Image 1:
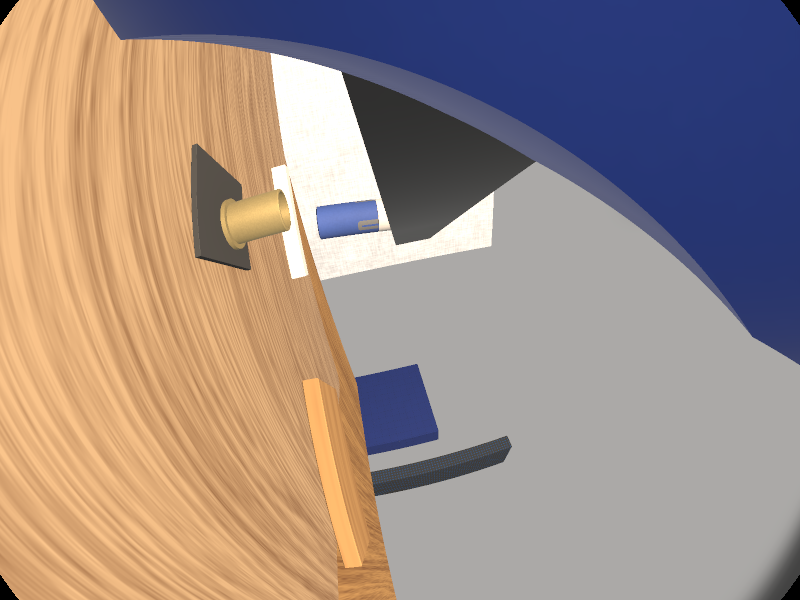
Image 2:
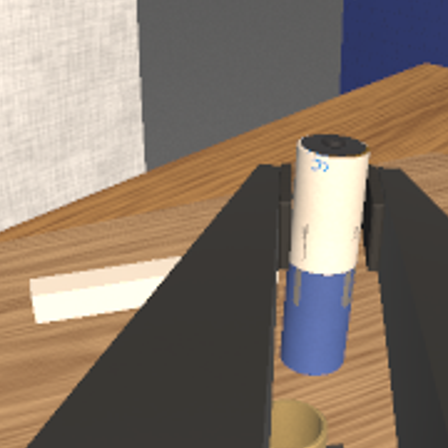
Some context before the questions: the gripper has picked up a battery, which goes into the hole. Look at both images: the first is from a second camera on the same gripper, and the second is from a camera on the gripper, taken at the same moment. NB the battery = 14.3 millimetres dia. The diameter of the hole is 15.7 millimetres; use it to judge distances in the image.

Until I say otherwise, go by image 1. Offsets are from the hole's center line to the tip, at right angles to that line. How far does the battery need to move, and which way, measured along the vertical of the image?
9.1 mm toward the top
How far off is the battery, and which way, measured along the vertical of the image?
9.1 mm toward the bottom
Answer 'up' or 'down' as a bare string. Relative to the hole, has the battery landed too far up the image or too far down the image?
down
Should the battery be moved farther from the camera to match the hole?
No
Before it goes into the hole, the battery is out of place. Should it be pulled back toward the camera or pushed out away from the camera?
Pulled back
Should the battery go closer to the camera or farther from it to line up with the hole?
Closer
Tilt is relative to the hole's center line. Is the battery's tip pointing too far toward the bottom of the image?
No
